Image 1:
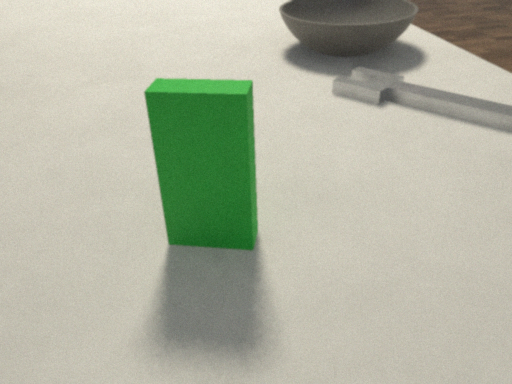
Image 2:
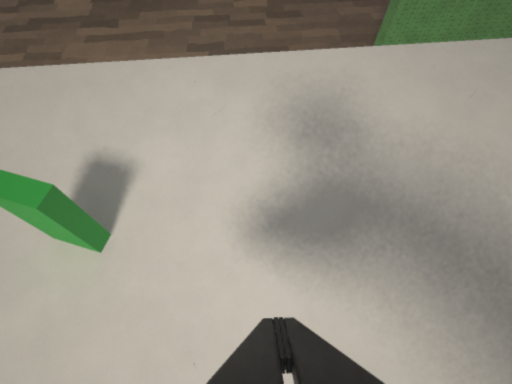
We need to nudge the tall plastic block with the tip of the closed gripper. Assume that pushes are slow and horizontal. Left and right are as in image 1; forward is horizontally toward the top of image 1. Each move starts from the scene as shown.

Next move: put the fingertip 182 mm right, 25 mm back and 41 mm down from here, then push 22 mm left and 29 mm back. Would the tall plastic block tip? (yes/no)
yes

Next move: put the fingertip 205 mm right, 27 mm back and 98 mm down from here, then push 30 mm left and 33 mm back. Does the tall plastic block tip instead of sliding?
No
